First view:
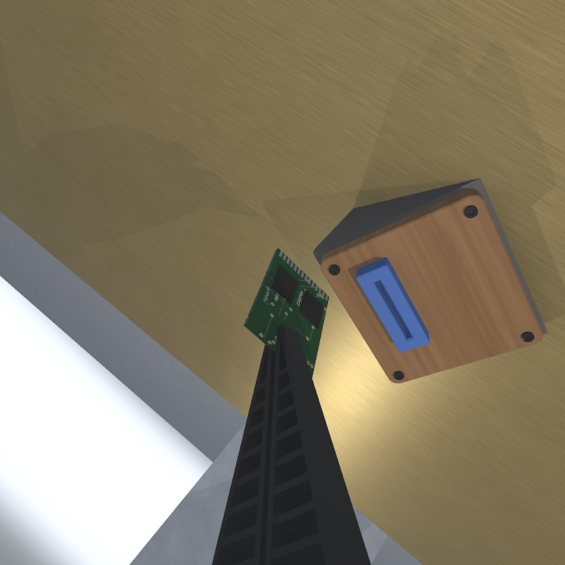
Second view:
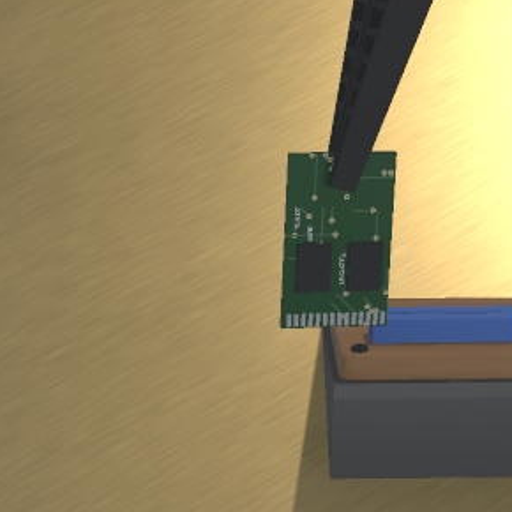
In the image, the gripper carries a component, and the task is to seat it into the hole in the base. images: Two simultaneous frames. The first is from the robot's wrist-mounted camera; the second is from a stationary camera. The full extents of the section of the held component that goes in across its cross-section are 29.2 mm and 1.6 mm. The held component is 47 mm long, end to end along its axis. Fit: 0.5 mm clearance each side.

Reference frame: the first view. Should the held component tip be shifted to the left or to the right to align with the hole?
right
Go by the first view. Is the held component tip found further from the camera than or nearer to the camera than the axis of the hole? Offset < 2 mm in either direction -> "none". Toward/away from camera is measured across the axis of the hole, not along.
nearer
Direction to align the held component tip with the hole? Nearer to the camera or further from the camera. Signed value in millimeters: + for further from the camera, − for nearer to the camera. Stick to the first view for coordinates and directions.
12
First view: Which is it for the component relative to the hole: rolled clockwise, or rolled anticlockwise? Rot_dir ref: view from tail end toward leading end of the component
anticlockwise
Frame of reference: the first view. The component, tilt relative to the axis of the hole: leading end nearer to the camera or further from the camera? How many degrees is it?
3 degrees nearer
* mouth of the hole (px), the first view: (393,311)
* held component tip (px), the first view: (303,273)
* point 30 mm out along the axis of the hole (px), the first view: (393,359)
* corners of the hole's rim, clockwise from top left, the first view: (373,283), (379,281), (412,338), (406,340)
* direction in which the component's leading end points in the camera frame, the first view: [0.20, -0.56, 0.81]
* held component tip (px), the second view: (333,326)
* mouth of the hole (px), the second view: (444,311)
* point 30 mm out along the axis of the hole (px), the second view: (447,204)
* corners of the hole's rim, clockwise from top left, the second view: (389,311), (498,310), (499,312), (390,313)
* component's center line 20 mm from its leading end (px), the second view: (337,253)
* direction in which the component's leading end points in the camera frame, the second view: [-0.03, 0.93, 0.36]
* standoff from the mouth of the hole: 2 mm
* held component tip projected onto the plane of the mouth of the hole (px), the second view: (333,333)
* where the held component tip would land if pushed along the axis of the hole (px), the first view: (303,271)
